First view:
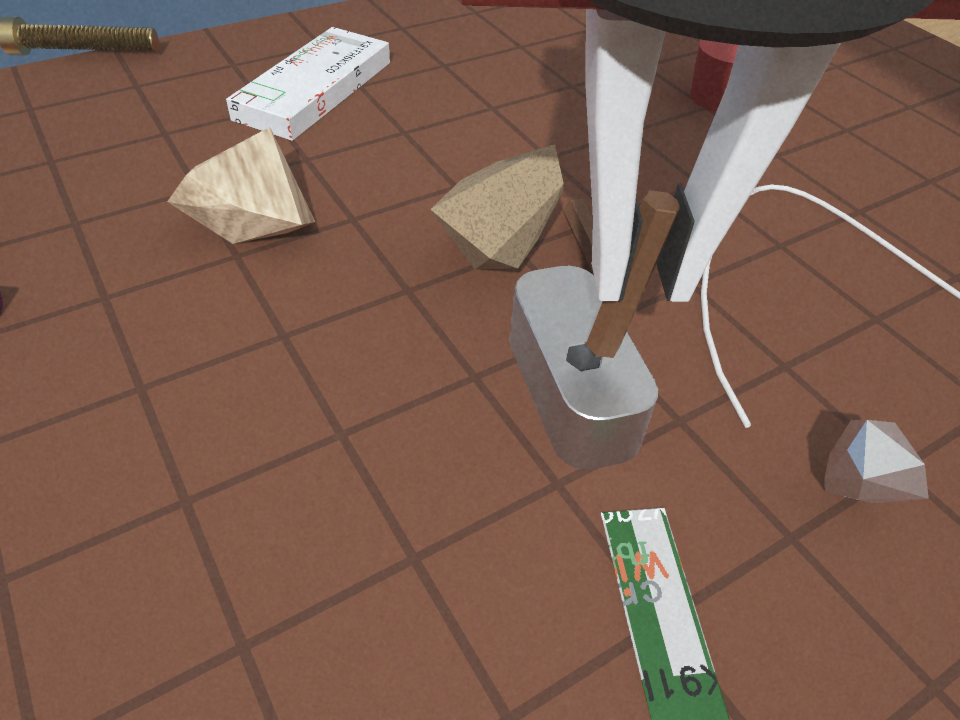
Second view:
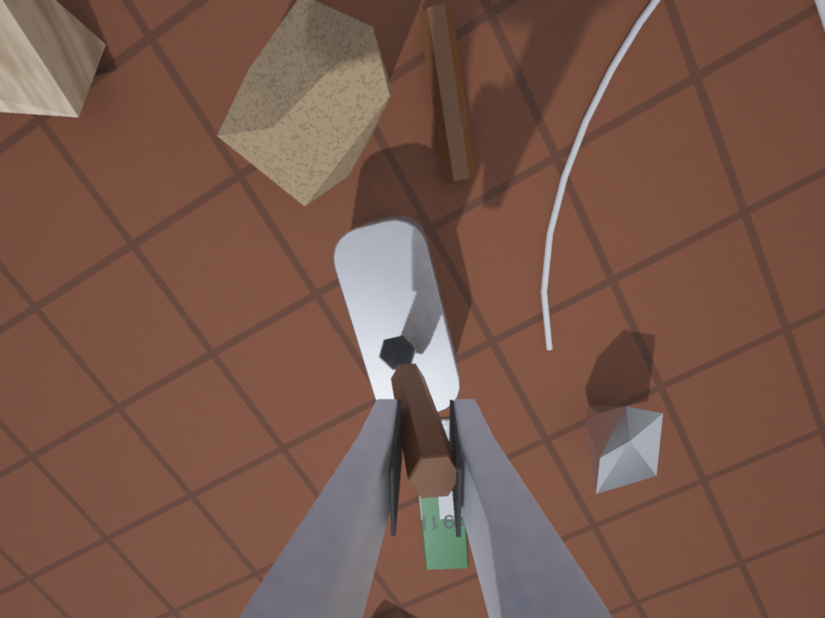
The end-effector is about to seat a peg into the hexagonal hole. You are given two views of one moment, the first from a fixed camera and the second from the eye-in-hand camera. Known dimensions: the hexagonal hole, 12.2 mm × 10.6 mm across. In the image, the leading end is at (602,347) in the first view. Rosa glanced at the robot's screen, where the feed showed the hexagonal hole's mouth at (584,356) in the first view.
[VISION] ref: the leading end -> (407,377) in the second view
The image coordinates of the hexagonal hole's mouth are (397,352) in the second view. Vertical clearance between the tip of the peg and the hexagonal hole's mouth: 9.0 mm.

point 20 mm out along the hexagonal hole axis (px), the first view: (594,310)
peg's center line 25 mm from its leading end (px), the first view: (629,282)
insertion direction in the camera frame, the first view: [-0.04, 0.67, 0.74]
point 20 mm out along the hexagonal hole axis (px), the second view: (392,379)
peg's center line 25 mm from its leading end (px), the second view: (417,414)
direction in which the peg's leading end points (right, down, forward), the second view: [-0.12, -0.21, 0.97]
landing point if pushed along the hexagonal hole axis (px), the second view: (408,365)
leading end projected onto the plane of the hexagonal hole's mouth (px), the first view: (597,367)
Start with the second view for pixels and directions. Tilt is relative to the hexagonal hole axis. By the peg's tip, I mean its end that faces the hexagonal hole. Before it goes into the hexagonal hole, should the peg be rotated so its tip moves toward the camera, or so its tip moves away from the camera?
It should be rotated so its tip moves toward the camera.
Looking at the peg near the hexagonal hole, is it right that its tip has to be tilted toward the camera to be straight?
Yes
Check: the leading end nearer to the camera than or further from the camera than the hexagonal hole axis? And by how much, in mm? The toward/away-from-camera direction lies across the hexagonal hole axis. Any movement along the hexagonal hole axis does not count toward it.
further, 4.0 mm
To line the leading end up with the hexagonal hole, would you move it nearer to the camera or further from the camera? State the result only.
nearer
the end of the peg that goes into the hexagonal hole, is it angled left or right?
left
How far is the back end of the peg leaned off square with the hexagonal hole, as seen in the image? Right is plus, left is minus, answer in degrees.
7.8°
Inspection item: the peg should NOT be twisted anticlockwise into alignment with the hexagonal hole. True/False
False
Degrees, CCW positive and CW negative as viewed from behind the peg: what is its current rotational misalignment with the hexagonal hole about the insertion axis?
-14.0°
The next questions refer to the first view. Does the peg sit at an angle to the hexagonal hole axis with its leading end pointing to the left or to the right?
left
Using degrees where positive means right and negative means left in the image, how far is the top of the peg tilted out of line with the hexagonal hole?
7.1°
